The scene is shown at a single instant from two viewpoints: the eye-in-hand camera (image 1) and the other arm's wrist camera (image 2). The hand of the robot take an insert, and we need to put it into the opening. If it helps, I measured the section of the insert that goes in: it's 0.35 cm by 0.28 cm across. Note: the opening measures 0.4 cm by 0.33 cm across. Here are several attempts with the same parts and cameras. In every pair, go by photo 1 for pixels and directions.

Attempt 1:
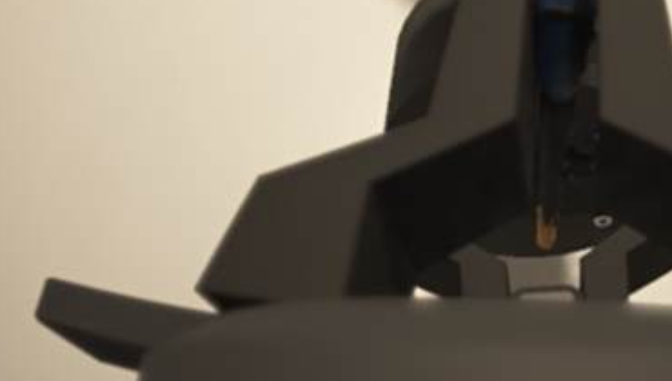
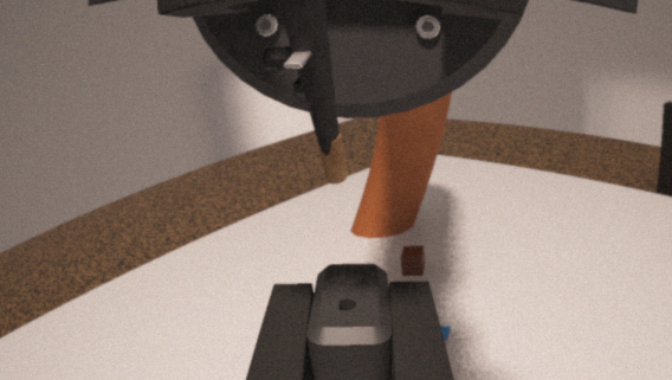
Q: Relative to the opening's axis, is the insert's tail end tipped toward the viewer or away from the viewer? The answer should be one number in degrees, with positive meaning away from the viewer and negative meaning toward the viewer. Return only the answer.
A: +23

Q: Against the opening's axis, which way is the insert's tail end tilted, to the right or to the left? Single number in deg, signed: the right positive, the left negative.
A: +4

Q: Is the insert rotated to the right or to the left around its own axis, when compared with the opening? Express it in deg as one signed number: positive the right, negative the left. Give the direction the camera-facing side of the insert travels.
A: -17

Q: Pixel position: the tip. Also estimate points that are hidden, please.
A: (547, 242)

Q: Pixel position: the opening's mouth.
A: (552, 326)

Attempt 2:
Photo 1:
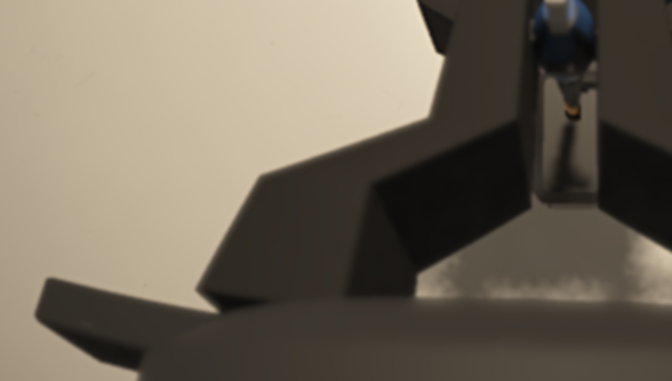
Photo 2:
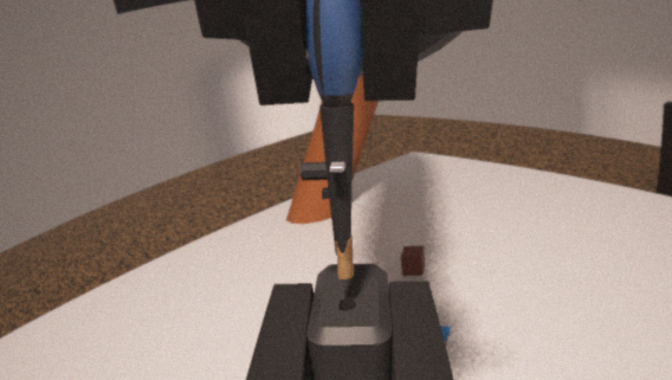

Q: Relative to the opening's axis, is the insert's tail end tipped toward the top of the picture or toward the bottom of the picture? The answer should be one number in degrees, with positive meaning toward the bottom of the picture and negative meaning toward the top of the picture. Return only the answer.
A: 0

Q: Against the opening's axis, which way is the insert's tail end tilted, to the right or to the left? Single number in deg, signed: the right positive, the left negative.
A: 0

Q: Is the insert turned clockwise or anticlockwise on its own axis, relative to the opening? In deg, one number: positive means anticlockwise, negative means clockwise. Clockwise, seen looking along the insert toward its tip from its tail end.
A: 0

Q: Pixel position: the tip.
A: (573, 105)

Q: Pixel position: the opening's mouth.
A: (574, 112)

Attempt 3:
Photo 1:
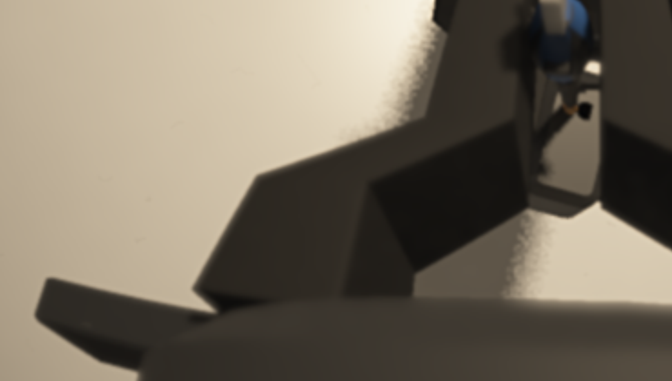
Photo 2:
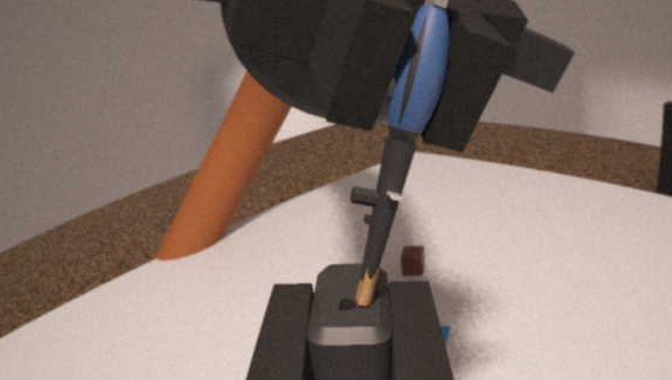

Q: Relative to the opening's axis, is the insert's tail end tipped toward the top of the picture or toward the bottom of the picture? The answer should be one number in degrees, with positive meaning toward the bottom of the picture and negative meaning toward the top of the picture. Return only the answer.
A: +6

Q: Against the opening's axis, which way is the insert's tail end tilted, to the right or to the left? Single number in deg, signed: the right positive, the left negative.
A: -16

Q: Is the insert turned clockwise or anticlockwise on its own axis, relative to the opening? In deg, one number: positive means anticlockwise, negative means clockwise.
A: +10

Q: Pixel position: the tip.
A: (571, 105)

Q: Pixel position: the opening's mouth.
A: (585, 111)
